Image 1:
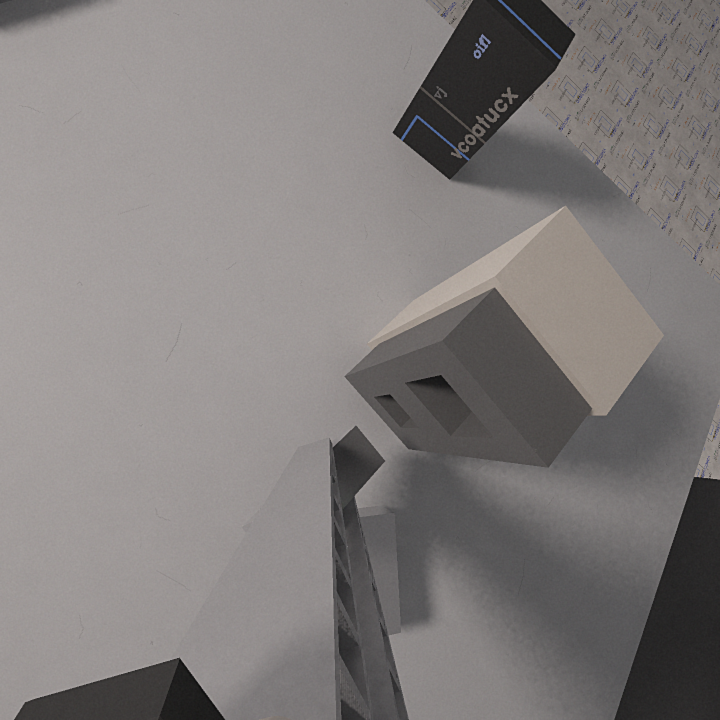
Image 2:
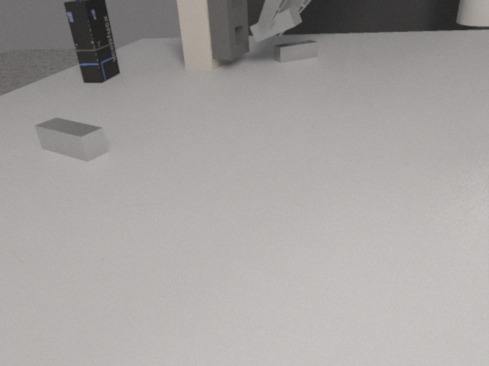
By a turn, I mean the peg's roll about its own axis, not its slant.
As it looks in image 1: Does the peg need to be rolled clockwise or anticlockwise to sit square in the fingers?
clockwise
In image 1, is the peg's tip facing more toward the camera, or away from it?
away
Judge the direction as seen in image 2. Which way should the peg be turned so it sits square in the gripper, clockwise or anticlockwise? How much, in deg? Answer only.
clockwise, 28 degrees
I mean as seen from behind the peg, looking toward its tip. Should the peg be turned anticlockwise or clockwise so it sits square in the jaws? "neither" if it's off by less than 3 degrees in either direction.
clockwise
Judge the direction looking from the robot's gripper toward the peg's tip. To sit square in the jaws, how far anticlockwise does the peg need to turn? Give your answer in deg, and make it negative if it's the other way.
-28
